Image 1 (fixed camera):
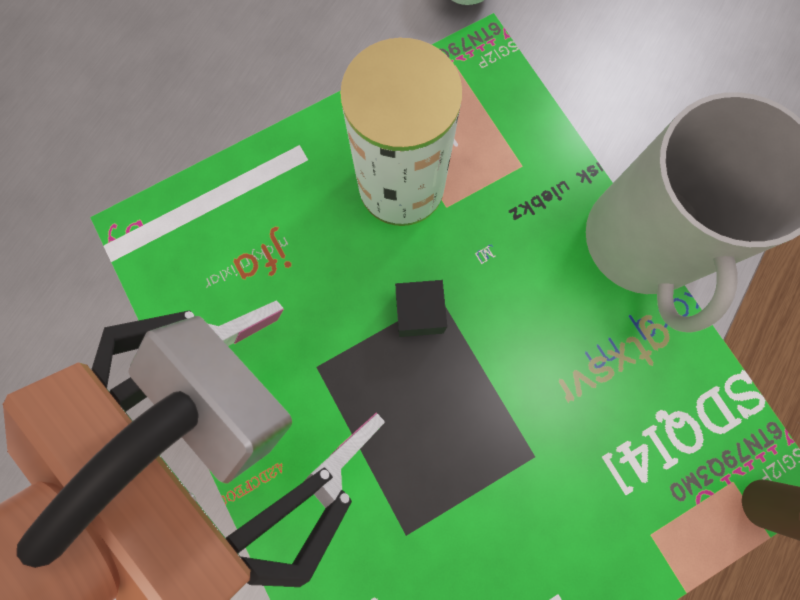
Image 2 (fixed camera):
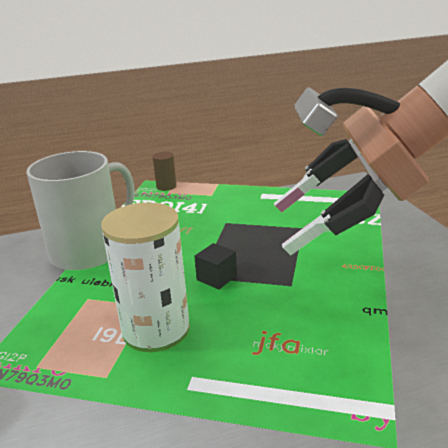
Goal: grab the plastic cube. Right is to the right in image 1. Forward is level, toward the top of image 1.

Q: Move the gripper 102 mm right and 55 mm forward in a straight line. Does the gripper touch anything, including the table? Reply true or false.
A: false
